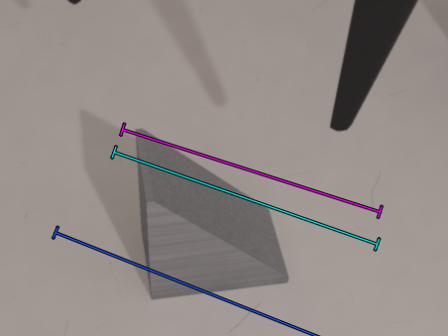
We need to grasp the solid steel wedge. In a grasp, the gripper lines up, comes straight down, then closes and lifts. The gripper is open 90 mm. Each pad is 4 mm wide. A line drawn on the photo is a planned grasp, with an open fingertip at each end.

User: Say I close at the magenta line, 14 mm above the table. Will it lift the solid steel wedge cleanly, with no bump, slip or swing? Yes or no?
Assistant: No
